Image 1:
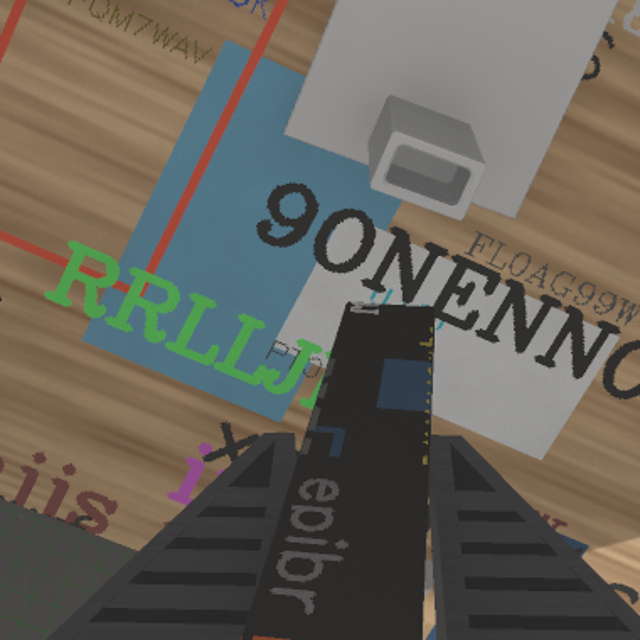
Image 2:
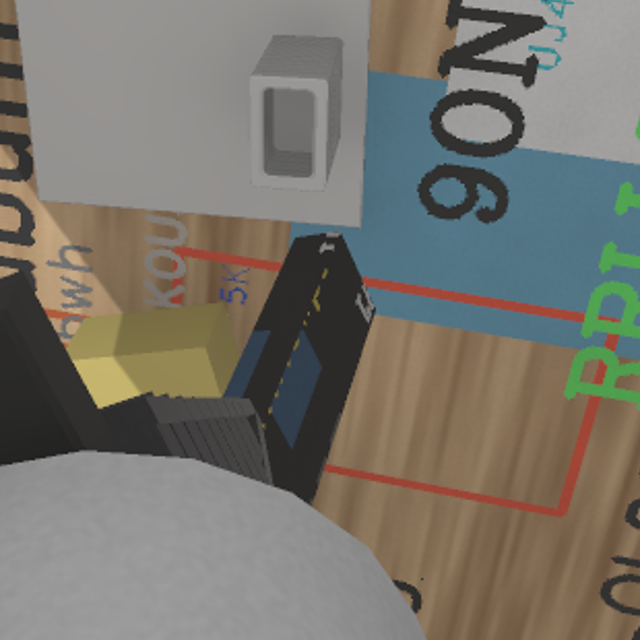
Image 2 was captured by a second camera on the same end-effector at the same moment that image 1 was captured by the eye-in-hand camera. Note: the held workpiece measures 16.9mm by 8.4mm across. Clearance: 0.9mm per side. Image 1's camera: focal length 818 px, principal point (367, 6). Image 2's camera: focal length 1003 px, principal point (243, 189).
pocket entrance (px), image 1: (428, 177)
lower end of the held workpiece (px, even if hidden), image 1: (390, 324)
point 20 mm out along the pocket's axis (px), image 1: (437, 217)
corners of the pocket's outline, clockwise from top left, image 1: (400, 145), (473, 172), (456, 208), (383, 182)
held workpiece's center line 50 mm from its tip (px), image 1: (362, 488)
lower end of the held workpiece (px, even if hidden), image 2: (336, 272)
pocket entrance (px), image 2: (287, 135)
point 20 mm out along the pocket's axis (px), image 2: (269, 179)
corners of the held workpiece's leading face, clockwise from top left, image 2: (298, 237), (339, 231), (373, 307), (333, 311)
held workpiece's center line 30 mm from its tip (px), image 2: (282, 410)
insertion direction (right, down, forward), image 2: [0.20, -0.44, 0.88]
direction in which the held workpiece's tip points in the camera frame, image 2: [0.32, -0.58, 0.75]
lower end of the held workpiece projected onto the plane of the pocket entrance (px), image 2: (360, 167)
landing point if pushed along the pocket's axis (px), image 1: (382, 222)

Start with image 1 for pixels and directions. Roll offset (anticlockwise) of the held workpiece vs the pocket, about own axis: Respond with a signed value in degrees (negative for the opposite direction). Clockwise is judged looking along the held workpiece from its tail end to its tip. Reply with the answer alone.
21

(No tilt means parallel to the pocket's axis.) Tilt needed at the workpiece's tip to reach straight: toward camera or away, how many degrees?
Toward, 12°

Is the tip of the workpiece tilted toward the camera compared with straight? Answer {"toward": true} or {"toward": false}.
{"toward": false}

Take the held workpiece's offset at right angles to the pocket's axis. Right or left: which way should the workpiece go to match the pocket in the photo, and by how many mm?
Right, 12.4 mm

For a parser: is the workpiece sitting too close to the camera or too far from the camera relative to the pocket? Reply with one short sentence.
It is too far from the camera.

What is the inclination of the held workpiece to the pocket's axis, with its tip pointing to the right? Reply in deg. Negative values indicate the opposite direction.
5

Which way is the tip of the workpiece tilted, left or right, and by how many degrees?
Right, 5 degrees
